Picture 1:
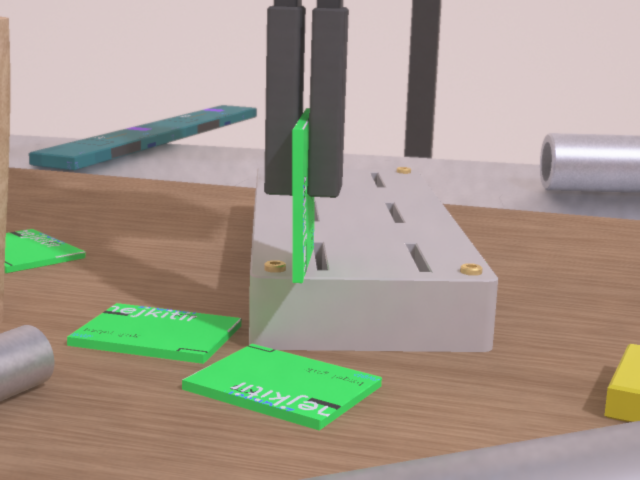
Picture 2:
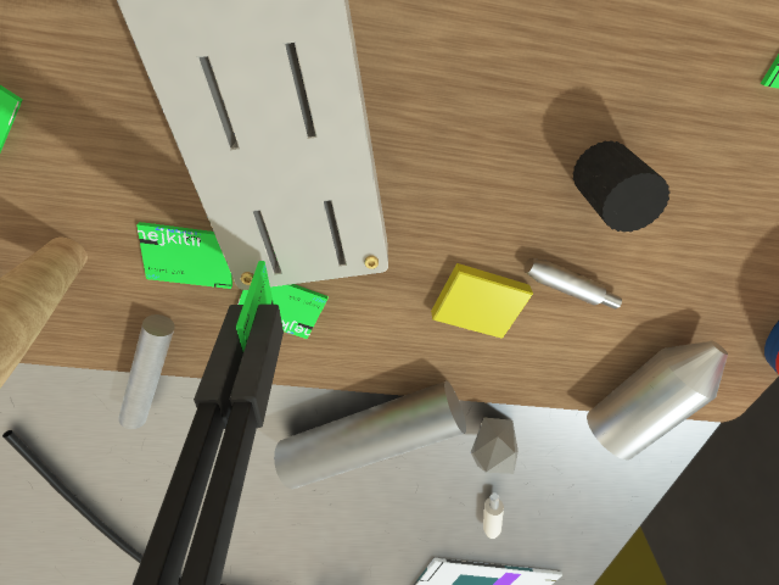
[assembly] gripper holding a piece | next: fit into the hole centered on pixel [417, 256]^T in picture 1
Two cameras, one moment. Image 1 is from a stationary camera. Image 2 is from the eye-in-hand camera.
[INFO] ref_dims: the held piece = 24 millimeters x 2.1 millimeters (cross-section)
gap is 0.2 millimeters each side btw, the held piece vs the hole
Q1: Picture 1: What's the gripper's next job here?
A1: Tilt the piece's back end 2 deg away from the camera, pivoting on its leading end. Twist it 8 deg counterclockwise, as seen from its back end. Move the piece 0.0254 m right and 0.0190 m away from the camera. Then slide it straight in.
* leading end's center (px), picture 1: (303, 264)
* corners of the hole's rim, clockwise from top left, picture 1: (405, 242), (415, 242), (431, 271), (420, 271)
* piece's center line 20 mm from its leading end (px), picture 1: (304, 174)
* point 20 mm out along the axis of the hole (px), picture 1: (422, 172)
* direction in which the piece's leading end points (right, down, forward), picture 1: [-0.01, 0.95, 0.30]
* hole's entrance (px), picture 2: (335, 234)
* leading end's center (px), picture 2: (267, 288)
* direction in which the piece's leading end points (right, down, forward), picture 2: [-0.01, -0.64, 0.77]
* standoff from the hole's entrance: 0.0024 m
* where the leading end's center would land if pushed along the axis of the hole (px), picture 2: (268, 284)
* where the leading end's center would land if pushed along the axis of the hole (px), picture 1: (303, 275)
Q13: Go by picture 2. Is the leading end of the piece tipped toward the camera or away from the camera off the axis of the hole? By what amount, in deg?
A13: 3 deg toward
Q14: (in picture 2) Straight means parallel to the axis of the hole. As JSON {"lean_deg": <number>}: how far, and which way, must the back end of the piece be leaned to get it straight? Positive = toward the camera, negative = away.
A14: {"lean_deg": 3}
